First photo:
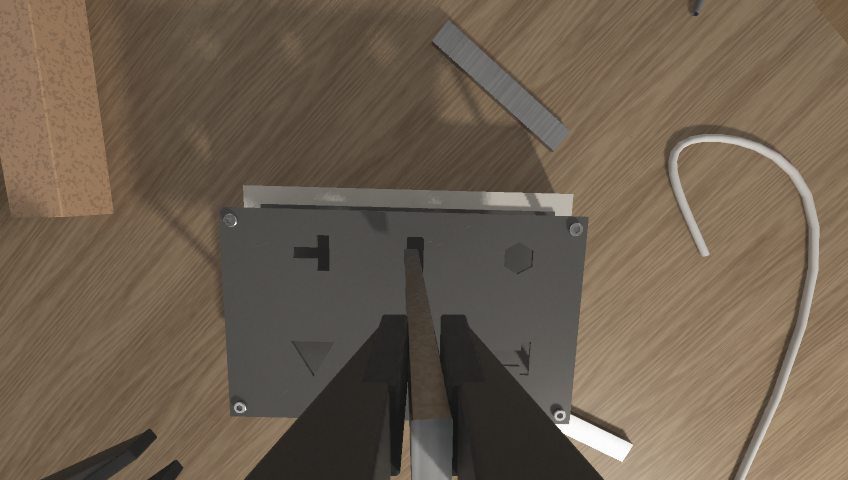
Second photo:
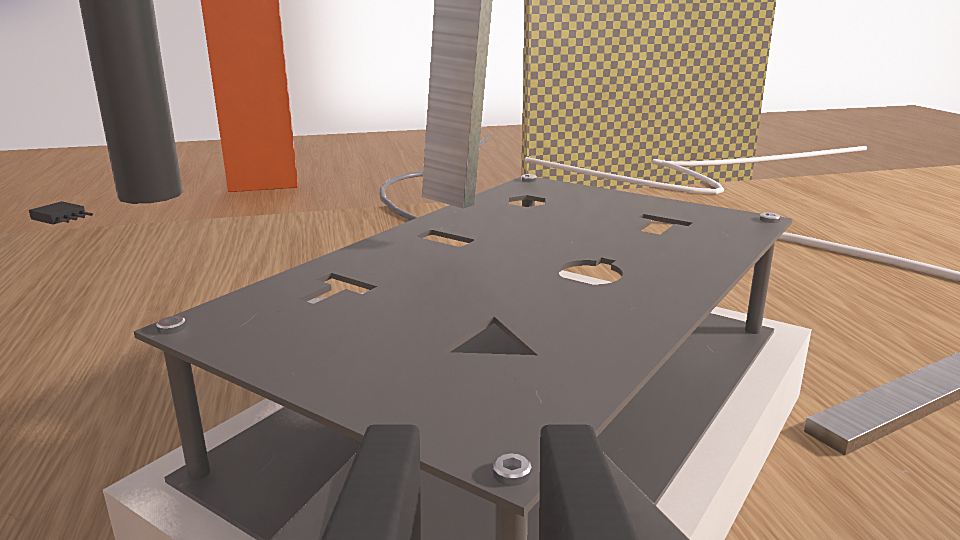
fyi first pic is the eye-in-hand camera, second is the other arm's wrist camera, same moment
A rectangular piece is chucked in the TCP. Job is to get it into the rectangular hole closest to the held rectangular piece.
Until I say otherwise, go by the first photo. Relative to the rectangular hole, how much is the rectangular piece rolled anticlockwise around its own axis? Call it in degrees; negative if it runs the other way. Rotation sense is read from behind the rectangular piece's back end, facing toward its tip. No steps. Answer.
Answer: 2

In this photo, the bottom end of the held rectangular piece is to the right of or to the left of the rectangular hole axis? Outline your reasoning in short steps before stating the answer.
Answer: Tip at (411,266), rectangular hole at (415,255)
Gap along the axis ≈ 11.8 mm
Pushed straight in, it lands at (412,260)
Its miss has a component of 3.0 px to the left
Scale that way ≈ 2.28 px/mm
Offset = 3.0 / 2.28 = 1.3 mm
=> Left

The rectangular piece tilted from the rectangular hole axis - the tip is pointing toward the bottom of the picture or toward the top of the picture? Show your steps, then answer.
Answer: Tip at (411,266)
50 mm back along its center line: (416,320)
If it were straight, that would be at (403,307)
The difference has a component of 13.4 px toward the bottom of the picture
At about 3.68 px/mm, that's 13.4 / 3.68 = 3.6 mm
Its back end leans asin(3.6 / 50) = 4° that way, so its tip points toward the top of the picture
=> Up

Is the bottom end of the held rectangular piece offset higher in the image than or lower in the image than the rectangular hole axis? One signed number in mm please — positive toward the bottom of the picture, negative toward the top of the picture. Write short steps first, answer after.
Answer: Tip at (411,266), rectangular hole at (415,255)
Gap along the axis ≈ 11.8 mm
Pushed straight in, it lands at (412,260)
Its miss has a component of 4.9 px toward the bottom of the picture
Scale that way ≈ 2.24 px/mm
Offset = 4.9 / 2.24 = 2.2 mm
=> 2.2

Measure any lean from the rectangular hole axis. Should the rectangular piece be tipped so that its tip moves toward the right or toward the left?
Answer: Its tip should move toward the right.
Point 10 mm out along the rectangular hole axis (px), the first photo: (414,260)
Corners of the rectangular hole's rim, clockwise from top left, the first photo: (406,236), (424,237), (423,274), (406,273)
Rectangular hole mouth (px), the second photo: (445,238)
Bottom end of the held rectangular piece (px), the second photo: (447,200)
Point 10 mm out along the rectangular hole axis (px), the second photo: (444,204)
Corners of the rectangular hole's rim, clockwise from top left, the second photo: (414,236), (430,229), (476,239), (460,247)
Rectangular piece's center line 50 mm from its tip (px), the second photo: (462,12)
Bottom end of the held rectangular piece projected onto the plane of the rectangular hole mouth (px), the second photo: (448,240)

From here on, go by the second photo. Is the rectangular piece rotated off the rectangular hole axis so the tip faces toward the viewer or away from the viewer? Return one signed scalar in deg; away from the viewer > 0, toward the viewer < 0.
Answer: -1

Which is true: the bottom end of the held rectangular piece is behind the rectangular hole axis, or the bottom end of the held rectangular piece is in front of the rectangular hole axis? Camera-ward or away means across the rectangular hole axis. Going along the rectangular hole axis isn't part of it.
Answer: In front

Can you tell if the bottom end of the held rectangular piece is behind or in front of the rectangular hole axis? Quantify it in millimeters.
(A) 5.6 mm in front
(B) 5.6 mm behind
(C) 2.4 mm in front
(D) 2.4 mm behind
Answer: C
